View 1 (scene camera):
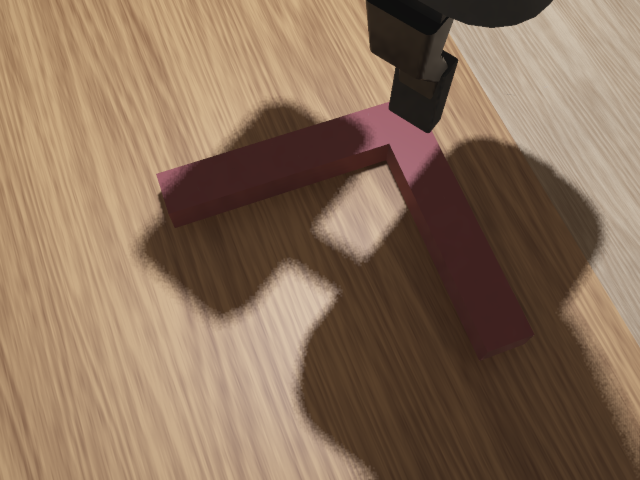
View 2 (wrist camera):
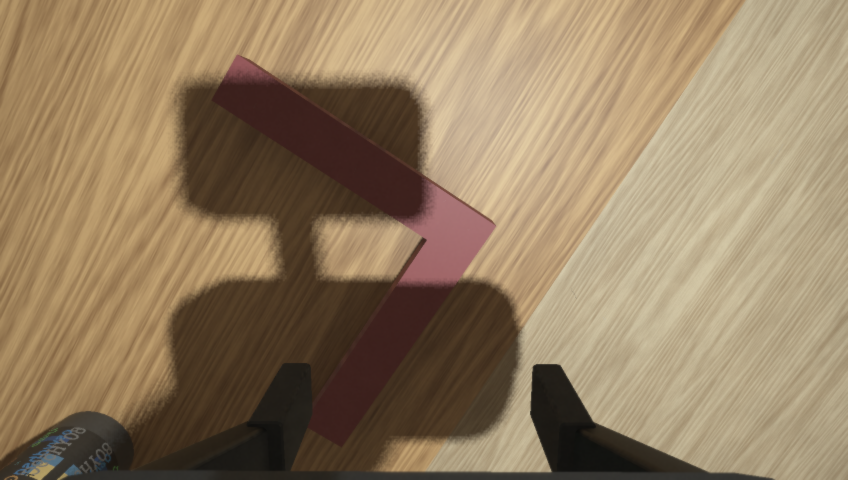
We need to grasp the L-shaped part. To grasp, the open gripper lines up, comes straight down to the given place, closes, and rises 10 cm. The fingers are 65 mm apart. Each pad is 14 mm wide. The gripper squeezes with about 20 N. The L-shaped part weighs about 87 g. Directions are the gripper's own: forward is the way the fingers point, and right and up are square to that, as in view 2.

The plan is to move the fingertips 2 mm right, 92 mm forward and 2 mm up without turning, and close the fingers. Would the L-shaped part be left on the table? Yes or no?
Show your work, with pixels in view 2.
Open fingertips: (356, 291) and (495, 292)
Their height above the table: 21 mm
Way in: clear.
Between the pads: nothing. They close 4 mm short of it.
Answer: Yes

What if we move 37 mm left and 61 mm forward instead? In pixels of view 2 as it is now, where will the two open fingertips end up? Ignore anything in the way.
(252, 317) and (411, 318)

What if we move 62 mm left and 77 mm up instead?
(69, 124) and (313, 125)

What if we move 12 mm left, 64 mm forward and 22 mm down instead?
(317, 364) and (470, 365)

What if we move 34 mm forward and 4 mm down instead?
(331, 354) and (511, 355)

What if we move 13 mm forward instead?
(320, 369) and (522, 370)

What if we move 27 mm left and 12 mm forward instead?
(233, 371) and (437, 372)

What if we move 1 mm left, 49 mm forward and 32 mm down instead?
(337, 405) and (500, 405)

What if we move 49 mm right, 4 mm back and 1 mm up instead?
(478, 395) and (703, 396)
